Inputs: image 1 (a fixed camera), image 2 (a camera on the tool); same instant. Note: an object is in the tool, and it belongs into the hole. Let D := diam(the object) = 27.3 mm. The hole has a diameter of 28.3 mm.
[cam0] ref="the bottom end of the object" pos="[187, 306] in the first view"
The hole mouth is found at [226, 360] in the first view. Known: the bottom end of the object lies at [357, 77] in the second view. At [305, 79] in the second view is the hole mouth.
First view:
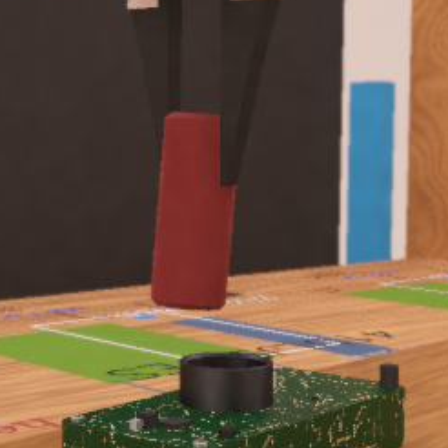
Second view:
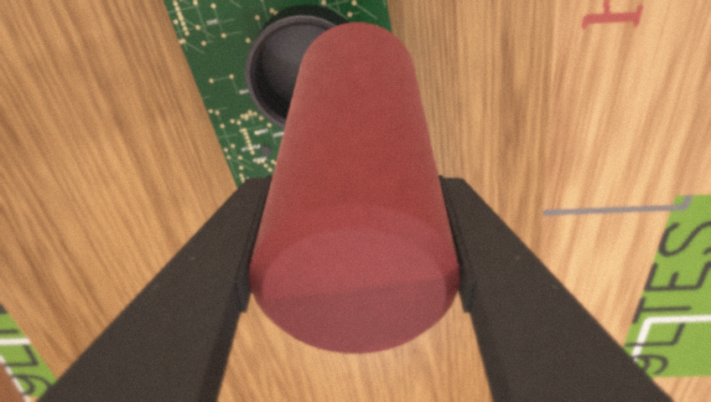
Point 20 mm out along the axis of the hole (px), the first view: [227, 304]
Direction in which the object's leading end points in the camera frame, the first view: [-0.08, 1.00, 0.02]
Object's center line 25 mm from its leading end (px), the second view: [356, 129]
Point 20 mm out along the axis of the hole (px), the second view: [298, 106]
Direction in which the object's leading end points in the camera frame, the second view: [0.01, -0.60, 0.80]
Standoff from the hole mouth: 18.1 mm
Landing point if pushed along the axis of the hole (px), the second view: [357, 56]
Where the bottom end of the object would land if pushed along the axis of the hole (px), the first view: [186, 356]
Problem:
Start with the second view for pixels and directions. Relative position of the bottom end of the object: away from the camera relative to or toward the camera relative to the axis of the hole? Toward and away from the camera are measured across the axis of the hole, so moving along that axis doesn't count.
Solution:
Toward
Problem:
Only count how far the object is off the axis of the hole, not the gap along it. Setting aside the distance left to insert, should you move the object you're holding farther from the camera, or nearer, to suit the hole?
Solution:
Farther
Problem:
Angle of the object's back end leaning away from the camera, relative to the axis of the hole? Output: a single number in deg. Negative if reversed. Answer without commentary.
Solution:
5
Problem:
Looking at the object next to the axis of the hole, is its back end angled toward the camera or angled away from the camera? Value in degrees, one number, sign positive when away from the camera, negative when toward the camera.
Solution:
5
